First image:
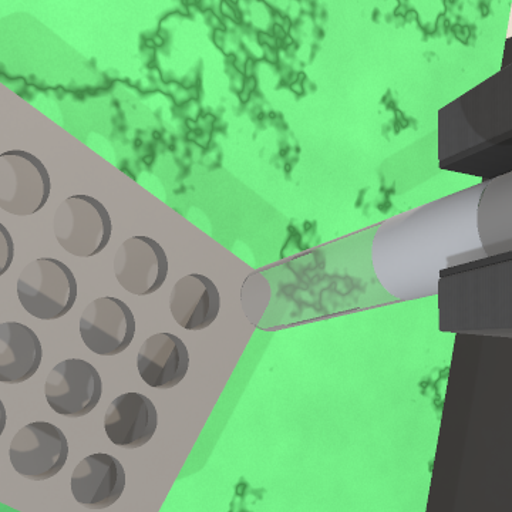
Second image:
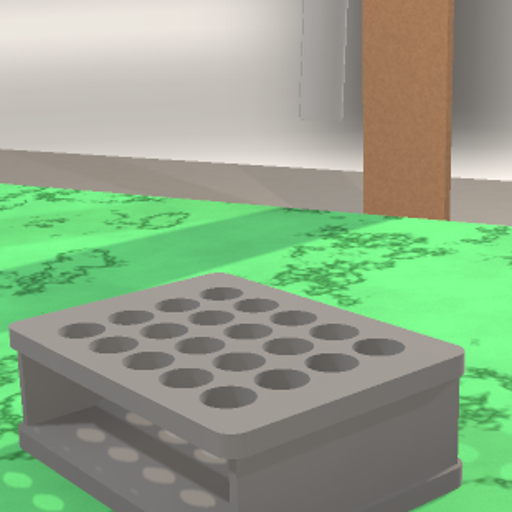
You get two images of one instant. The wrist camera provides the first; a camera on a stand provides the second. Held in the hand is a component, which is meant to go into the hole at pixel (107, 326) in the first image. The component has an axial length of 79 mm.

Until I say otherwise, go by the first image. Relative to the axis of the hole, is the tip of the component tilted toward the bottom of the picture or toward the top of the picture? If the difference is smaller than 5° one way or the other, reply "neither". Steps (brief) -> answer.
Tip at (265,300)
50 mm back along its center line: (463,239)
If it were straight, that would be at (460,298)
The difference has a component of 59.2 px toward the top of the picture
At about 7.69 px/mm, that's 59.2 / 7.69 = 7.7 mm
Its back end leans asin(7.7 / 50) = 9° that way, so its tip points toward the bottom of the picture
Answer: down
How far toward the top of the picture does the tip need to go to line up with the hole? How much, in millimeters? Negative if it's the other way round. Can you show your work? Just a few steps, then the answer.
Tip at (265,300), hole at (107,326)
Gap along the axis ≈ 65.6 mm
Pushed straight in, it lands at (138,300)
Its miss has a component of 26.6 px toward the top of the picture
Scale that way ≈ 3.81 px/mm
Offset = 26.6 / 3.81 = 7.0 mm
Answer: -7.0
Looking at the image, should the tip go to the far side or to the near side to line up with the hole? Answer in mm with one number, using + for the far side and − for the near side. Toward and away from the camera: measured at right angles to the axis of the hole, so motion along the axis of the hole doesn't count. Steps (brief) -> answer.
The first image: tip at (265,300), hole at (107,326)
The second image: tip at (320,120), hole at (287,346)
Let g be the gap along the axis, d the offset away from the first image's camera, and s the offset downward in the first image
s ≈ -7.0 mm
In the first image it looks 29.5 mm out along the axis: 0.33 g + 0.94 d + 0.05 s = 29.5
In the second image it looks 63.0 mm out along the axis: 0.94 g - 0.12 d - 0.32 s = 63.0
Solving: g = 65.7 mm, d = 8.7 mm
Answer: -8.7
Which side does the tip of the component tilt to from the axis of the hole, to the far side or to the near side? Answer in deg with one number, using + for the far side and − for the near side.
0
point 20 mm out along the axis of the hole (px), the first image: (135,328)
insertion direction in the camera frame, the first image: [-0.43, -0.13, 0.89]
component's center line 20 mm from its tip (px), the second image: (323,48)
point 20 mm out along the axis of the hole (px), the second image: (286,281)
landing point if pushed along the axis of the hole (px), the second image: (323,341)
